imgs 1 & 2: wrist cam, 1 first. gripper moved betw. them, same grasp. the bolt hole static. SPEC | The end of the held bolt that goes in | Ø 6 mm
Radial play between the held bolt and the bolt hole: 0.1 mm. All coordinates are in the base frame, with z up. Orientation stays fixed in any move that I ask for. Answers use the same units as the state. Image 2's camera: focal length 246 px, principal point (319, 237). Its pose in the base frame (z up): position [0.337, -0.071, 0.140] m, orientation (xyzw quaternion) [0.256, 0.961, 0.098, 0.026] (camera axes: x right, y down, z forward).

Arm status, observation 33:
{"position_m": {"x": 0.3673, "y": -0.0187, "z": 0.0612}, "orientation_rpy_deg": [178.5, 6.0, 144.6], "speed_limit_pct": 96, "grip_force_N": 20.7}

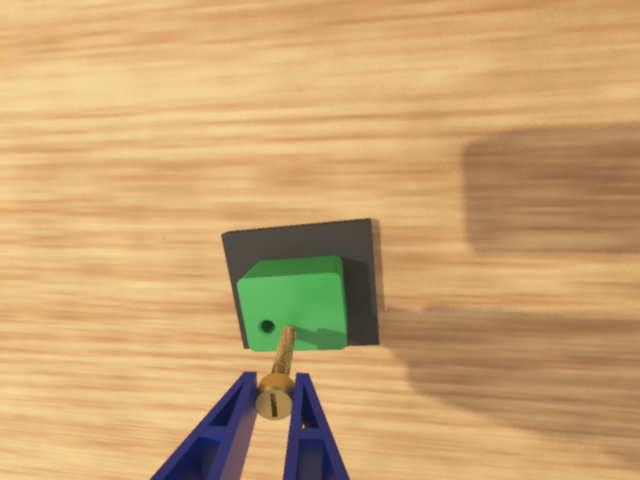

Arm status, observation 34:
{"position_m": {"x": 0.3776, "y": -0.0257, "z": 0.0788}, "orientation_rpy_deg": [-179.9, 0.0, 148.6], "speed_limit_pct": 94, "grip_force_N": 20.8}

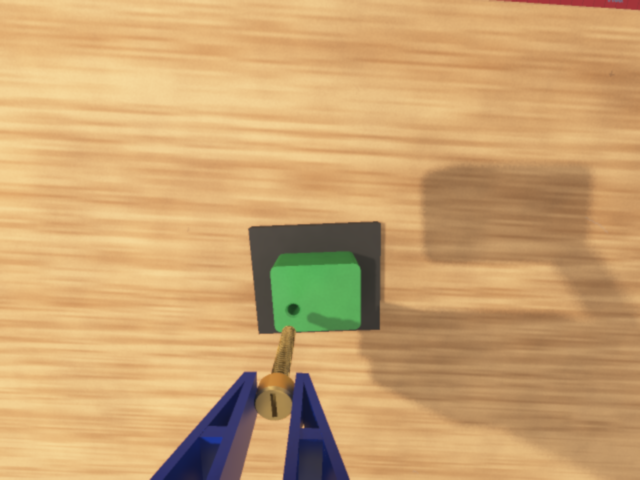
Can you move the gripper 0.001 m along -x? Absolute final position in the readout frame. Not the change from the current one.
{"x": 0.3766, "y": -0.0257, "z": 0.0788}
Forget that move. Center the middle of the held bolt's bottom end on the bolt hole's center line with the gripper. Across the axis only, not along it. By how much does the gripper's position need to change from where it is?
{"x": 0.0000, "y": 0.0000, "z": 0.0000}
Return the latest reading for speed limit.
94%
